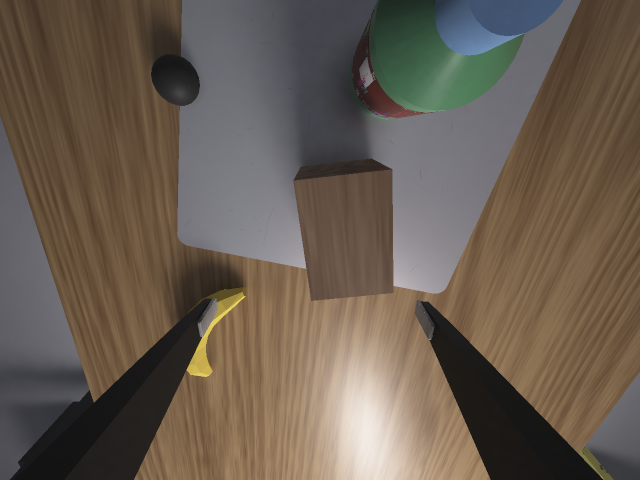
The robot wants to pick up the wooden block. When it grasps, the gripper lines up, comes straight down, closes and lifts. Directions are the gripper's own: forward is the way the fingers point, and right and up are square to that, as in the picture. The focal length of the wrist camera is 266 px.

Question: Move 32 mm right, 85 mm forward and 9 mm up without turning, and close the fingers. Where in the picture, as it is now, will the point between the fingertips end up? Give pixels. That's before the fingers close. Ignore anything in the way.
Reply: (362, 225)

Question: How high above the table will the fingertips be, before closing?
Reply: 34 mm

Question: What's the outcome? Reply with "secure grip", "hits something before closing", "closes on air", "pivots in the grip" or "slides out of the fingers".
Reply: secure grip

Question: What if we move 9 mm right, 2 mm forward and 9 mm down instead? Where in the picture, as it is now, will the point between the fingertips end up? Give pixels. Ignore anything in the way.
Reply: (336, 318)

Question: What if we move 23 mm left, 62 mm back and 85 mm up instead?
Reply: (118, 9)
